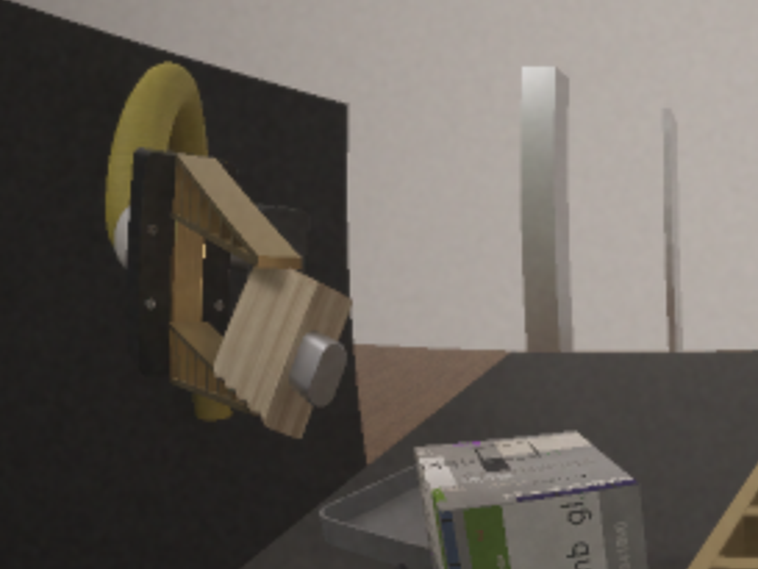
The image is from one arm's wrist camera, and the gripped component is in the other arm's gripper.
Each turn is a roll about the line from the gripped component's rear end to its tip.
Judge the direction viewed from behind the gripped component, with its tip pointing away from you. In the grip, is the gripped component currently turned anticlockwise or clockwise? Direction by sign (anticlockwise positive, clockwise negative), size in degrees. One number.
+24
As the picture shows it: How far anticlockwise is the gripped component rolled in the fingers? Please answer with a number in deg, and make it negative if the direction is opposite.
-24
